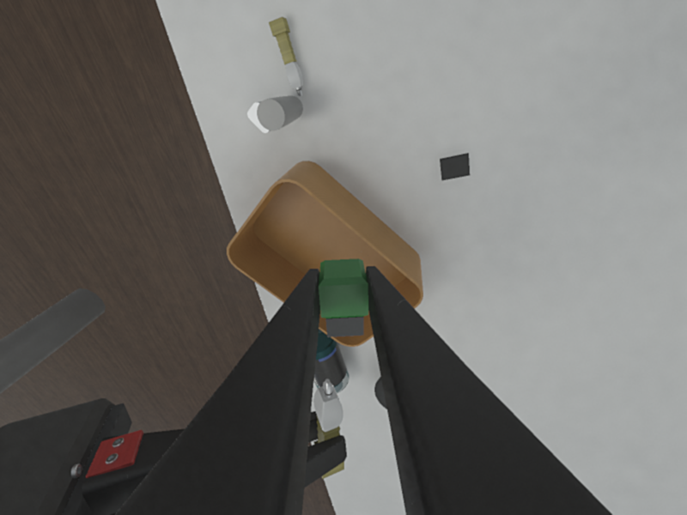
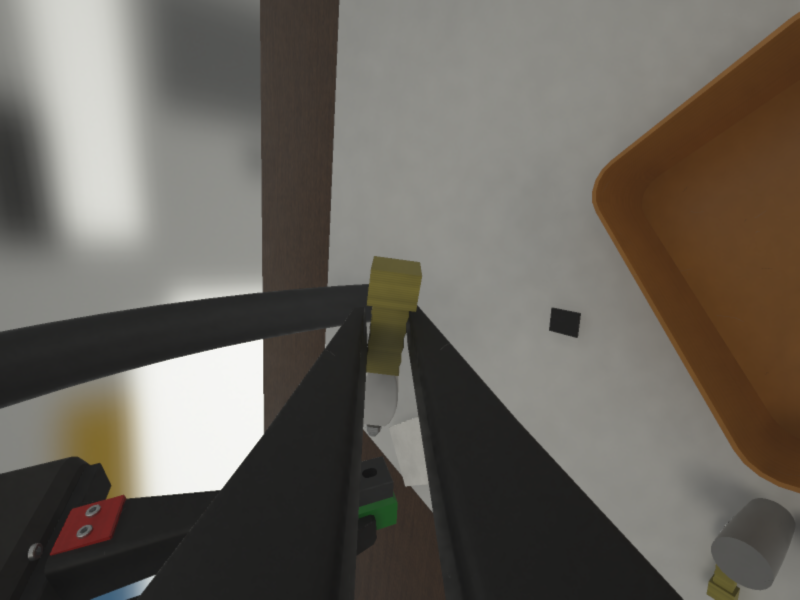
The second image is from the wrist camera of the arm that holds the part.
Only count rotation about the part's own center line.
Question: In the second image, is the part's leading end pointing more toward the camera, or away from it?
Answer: Away
